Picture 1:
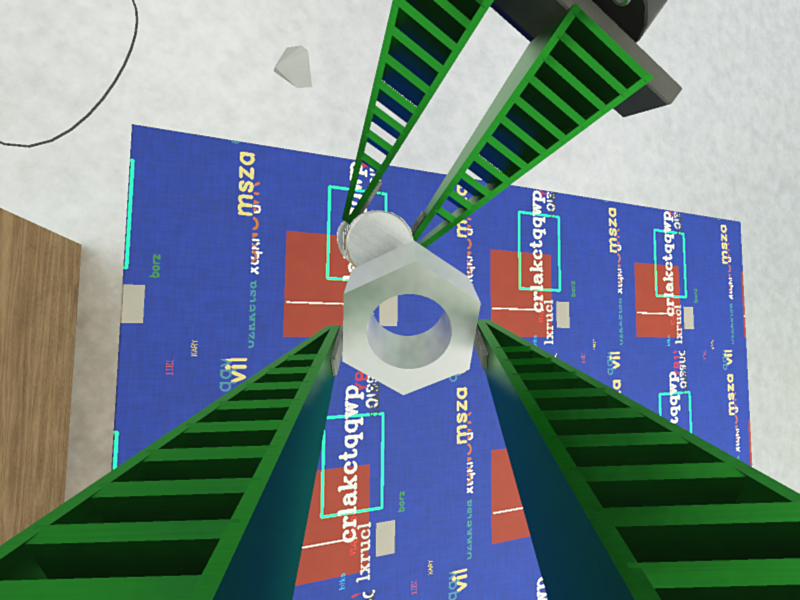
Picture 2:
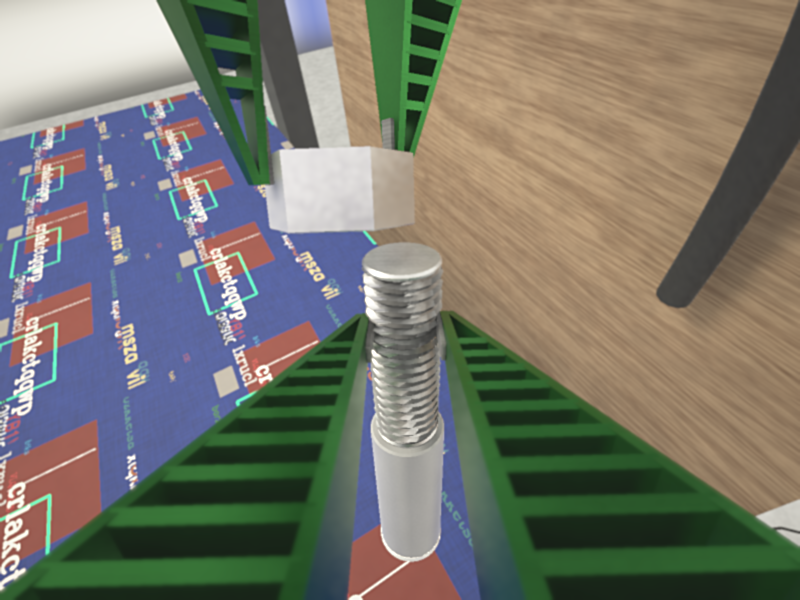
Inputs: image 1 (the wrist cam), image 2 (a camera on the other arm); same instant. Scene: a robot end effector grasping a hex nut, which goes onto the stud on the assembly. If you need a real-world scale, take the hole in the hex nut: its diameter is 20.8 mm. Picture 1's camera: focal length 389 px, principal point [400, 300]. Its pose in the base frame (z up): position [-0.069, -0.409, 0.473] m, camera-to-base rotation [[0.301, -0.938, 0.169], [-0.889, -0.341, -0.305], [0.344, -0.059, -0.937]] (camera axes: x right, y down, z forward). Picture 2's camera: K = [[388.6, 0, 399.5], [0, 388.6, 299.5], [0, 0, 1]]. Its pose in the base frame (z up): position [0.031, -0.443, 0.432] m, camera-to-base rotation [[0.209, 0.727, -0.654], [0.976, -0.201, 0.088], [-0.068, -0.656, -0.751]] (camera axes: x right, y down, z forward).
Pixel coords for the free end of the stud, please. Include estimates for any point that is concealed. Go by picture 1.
[380, 245]
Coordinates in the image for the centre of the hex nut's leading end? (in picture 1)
[407, 303]
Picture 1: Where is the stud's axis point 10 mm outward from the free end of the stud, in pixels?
[384, 246]
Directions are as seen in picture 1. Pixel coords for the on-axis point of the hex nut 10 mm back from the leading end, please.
[408, 320]
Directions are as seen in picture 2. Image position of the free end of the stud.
[401, 257]
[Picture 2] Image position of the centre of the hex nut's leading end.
[342, 226]
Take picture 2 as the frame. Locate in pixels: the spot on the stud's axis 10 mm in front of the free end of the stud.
[400, 217]
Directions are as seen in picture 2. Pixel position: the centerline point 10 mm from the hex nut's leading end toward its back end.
[339, 185]
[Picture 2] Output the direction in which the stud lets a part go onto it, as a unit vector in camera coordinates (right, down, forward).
[0.03, 0.85, 0.52]
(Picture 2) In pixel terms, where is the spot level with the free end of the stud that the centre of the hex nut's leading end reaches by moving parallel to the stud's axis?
[344, 243]
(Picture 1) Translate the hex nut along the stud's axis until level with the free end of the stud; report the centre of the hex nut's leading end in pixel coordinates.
[405, 300]
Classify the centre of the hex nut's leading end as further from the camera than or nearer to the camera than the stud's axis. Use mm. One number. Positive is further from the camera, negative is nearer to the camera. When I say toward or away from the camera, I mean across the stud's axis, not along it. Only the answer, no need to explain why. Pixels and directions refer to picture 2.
11
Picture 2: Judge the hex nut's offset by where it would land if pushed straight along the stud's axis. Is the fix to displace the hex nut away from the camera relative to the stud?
No
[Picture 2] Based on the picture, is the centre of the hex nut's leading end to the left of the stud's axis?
Yes
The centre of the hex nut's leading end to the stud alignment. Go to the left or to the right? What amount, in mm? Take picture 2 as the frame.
14 mm right
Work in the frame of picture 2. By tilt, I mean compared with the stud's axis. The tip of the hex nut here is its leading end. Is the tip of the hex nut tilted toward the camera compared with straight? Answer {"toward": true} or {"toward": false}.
{"toward": true}
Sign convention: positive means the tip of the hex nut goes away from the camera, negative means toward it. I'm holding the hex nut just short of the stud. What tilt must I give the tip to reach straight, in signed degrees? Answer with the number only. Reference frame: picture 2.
16
